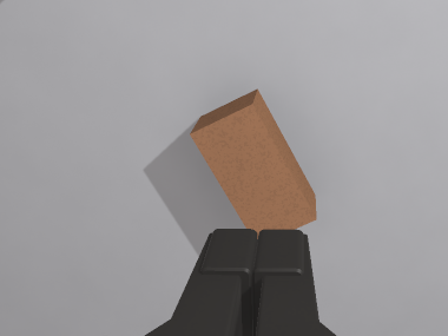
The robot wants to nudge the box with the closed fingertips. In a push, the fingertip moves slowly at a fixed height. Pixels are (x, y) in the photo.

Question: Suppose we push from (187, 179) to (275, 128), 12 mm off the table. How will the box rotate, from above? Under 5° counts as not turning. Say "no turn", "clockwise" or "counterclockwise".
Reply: clockwise
